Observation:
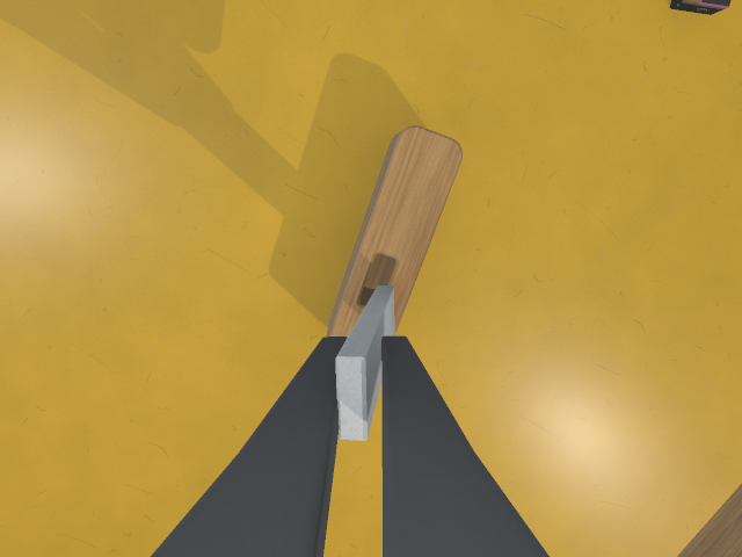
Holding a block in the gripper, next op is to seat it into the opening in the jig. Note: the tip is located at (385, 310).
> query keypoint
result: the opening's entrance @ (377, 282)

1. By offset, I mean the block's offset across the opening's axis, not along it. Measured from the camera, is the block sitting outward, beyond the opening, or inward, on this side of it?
Outward
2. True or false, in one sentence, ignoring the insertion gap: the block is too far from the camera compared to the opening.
True, it is too far from the camera.
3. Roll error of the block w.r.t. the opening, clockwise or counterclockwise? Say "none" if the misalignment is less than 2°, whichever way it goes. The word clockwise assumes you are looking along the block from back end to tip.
Counterclockwise
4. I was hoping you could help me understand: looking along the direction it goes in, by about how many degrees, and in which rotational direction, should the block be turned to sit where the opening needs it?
21° clockwise
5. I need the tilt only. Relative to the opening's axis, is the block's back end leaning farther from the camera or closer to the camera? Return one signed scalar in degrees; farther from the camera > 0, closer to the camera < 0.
-5
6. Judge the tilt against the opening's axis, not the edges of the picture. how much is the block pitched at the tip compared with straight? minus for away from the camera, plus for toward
-5°
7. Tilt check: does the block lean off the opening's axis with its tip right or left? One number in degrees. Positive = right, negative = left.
9
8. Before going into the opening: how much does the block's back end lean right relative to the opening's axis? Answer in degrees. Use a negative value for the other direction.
-9
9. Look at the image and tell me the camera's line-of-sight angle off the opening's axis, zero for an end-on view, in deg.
16
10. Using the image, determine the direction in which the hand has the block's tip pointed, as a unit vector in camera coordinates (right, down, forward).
[0.13, -0.18, 0.97]
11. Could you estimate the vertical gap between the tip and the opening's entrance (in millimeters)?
2.7
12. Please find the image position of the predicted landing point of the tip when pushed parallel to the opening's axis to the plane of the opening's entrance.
(385, 307)
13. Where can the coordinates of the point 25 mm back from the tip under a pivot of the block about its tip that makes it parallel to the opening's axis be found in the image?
(391, 336)
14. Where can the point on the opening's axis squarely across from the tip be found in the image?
(378, 284)
